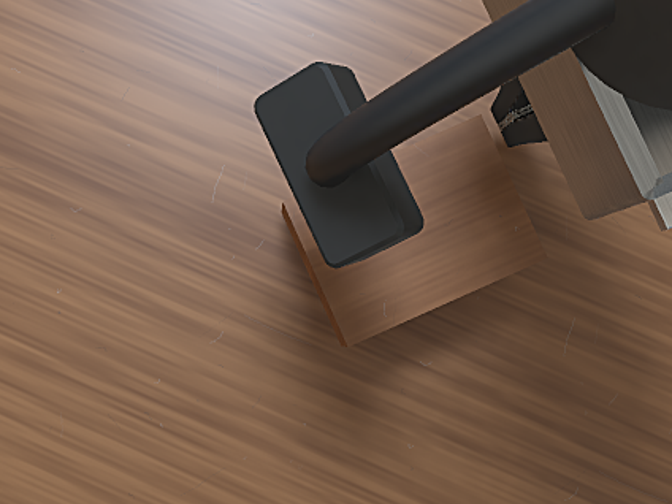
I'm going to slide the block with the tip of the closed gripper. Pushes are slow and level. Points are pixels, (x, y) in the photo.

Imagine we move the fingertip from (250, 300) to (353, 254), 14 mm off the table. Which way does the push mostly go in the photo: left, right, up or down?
right

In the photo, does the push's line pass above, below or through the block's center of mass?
Through it

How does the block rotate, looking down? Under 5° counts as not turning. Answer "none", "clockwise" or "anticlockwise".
none
